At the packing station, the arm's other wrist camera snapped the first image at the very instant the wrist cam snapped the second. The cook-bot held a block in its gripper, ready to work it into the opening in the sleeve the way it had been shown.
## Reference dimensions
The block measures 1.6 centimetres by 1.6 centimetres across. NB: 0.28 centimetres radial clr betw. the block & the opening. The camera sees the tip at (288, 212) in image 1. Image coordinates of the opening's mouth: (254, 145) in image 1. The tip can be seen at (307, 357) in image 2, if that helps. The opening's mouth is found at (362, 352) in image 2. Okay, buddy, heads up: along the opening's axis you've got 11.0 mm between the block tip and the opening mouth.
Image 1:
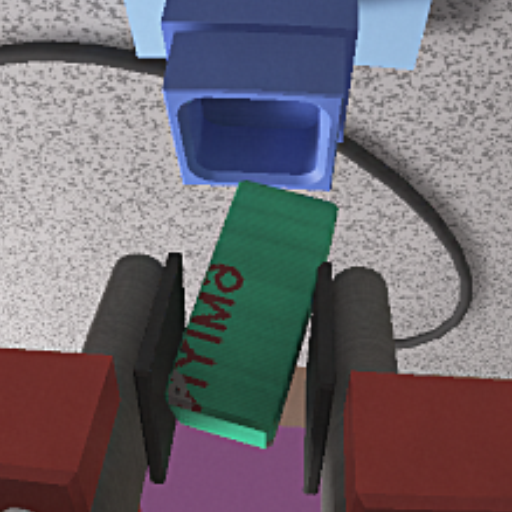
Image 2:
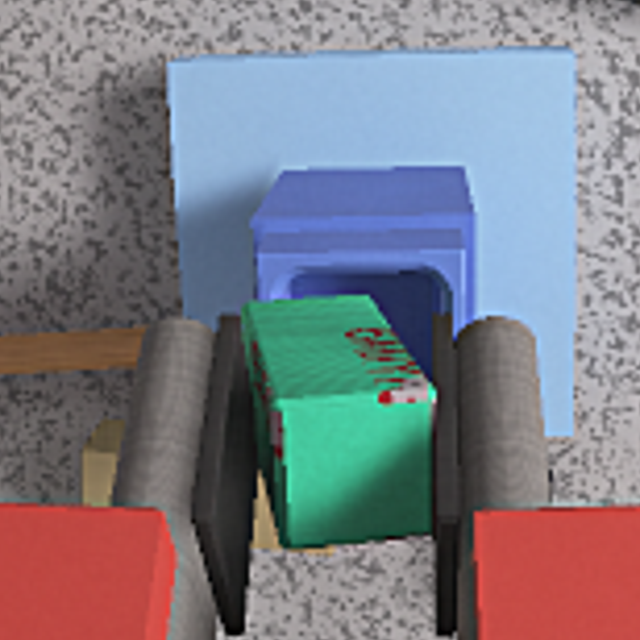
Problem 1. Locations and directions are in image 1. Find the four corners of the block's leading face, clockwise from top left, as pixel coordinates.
(246, 179), (334, 202), (326, 243), (248, 222)
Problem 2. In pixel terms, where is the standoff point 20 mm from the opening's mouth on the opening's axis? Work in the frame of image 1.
(244, 250)
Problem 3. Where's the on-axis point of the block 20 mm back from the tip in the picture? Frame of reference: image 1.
(252, 322)
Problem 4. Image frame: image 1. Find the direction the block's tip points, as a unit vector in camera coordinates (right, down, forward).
[0.28, -0.91, 0.29]
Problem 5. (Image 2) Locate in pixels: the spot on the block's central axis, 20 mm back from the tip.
(331, 413)
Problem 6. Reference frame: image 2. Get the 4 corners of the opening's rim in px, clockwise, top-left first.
(278, 276), (442, 272), (445, 425), (287, 428)
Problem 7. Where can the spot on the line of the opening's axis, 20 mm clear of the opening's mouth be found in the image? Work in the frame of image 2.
(355, 407)
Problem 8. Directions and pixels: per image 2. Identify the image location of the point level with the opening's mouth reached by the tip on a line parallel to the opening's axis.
(314, 330)
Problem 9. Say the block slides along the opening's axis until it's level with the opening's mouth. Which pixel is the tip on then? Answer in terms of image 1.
(292, 157)
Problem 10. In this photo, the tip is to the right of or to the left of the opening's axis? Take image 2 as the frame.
left
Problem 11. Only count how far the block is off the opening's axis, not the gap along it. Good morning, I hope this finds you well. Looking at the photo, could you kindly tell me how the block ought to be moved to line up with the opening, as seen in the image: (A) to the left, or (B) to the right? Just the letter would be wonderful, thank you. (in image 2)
B
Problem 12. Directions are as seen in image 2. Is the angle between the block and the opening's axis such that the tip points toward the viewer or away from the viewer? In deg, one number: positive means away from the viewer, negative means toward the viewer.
+3.5
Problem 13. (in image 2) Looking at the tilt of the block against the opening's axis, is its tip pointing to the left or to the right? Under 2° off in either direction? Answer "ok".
left
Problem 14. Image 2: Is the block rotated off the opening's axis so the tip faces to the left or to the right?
left
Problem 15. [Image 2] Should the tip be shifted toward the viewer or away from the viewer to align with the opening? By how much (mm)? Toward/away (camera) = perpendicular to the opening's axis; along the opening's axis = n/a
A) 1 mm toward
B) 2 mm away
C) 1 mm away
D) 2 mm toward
B
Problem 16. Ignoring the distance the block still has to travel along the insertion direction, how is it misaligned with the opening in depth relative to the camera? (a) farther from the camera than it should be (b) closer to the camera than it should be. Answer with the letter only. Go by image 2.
b
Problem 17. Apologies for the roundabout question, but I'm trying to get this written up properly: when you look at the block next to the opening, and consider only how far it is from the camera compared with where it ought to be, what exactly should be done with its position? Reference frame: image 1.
Move it closer to the camera
